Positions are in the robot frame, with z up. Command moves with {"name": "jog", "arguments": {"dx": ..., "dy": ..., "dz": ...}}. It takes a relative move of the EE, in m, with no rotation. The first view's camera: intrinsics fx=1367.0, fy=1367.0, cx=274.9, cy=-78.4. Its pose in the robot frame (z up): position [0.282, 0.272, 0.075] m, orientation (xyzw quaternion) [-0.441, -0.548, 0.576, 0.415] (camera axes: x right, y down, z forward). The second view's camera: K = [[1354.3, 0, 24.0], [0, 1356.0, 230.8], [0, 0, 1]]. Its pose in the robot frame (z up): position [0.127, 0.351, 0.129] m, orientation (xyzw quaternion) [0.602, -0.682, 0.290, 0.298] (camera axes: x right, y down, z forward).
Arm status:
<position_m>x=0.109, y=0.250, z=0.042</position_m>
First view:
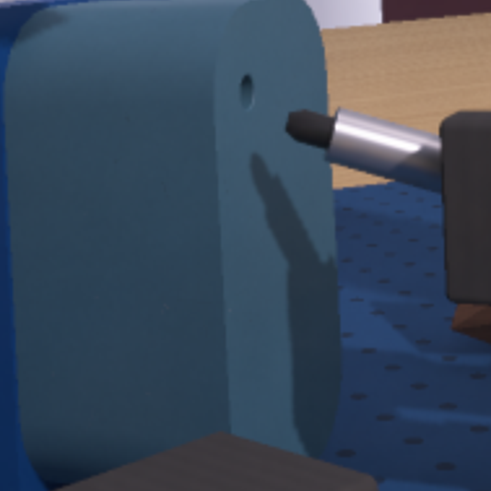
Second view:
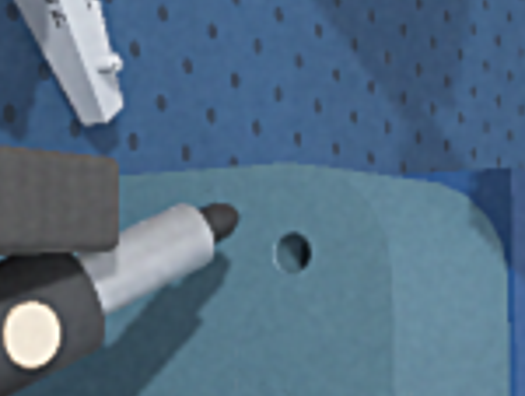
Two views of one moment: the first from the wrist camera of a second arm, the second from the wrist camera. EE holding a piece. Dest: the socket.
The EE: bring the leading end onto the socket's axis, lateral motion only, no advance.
{"name": "jog", "arguments": {"dx": -0.004, "dy": 0.001, "dz": 0.003}}
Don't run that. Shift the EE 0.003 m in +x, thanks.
{"name": "jog", "arguments": {"dx": 0.003, "dy": 0.000, "dz": 0.000}}
